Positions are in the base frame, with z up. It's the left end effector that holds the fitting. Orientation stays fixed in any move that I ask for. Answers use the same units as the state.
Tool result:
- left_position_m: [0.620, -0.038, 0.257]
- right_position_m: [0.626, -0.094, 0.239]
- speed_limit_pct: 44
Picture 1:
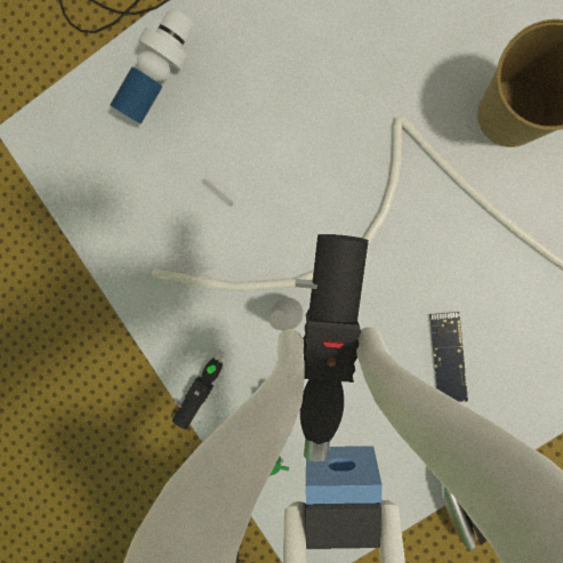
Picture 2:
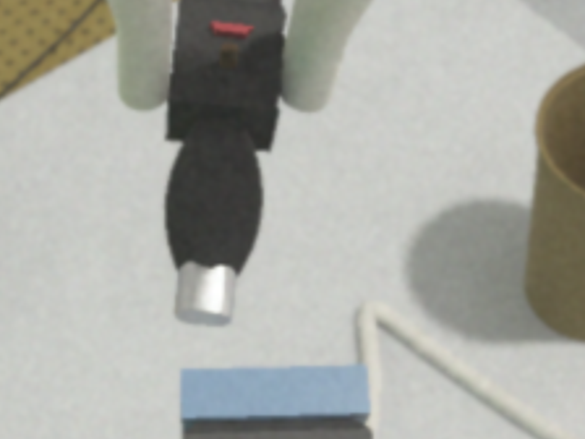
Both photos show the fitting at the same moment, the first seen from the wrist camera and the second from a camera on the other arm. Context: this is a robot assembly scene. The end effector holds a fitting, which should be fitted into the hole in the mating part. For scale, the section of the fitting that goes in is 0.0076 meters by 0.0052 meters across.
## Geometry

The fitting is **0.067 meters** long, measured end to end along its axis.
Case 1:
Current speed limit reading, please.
44%
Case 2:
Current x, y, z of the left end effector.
[0.620, -0.038, 0.257]
